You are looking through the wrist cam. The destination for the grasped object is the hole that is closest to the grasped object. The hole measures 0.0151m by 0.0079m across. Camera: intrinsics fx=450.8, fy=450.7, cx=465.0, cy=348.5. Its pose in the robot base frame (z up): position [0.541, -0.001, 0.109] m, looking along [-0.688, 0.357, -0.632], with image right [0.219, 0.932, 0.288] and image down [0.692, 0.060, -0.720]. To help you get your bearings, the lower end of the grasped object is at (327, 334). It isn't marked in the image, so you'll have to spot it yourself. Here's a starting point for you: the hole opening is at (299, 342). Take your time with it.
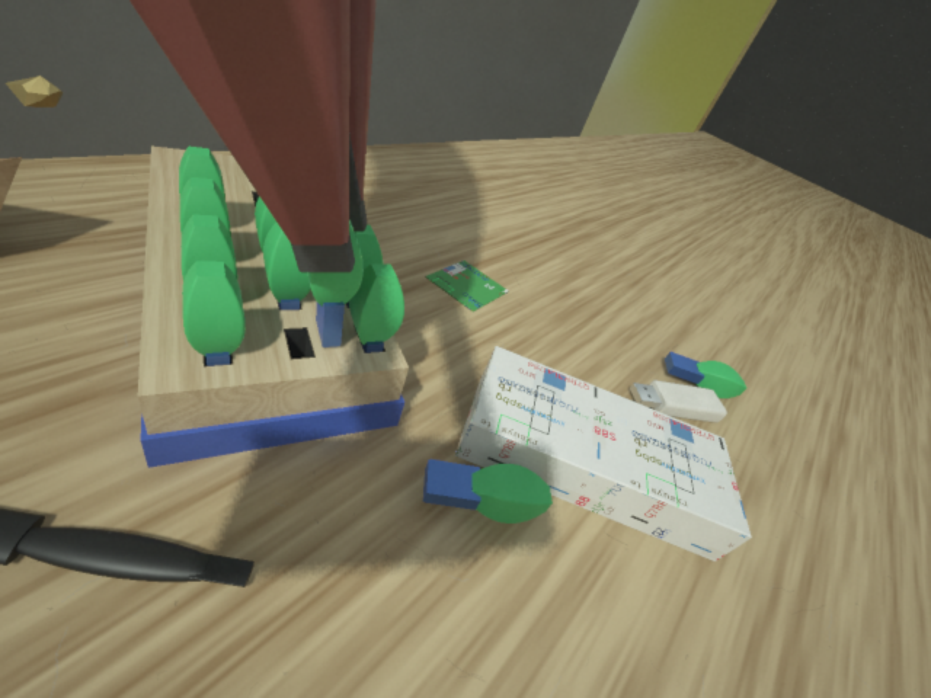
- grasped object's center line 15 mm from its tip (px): (330, 300)
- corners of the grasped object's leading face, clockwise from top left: (316, 322), (333, 321), (339, 346), (322, 347)
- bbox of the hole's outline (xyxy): [283, 327, 315, 359]
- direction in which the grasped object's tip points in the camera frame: [-0.25, 0.70, 0.67]
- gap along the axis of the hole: 1.4 mm
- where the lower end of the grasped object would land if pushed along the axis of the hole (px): (327, 337)
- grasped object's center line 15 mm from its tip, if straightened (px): (332, 300)
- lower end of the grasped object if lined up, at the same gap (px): (299, 339)
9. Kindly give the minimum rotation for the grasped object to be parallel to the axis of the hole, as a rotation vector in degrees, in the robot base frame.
[-3, -2, 0]
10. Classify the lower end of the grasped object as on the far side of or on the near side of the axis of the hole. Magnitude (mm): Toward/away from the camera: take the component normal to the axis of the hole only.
4.3 mm to the far side
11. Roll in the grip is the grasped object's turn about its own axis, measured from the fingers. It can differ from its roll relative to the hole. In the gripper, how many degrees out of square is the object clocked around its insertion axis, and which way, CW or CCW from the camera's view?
22° CCW
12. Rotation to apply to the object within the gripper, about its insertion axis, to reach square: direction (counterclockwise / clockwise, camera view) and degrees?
clockwise, 22°
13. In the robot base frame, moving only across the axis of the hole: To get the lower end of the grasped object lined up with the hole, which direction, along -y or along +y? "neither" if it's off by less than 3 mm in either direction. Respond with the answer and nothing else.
-y
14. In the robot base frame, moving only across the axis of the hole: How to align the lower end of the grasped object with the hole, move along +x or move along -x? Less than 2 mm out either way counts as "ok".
+x
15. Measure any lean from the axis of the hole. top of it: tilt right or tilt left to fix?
right
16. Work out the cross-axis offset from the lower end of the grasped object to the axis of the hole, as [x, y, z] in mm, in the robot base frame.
[3.8, -9.1, 0.0]
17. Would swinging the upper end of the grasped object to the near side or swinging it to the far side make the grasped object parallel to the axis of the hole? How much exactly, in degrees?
2° to the far side
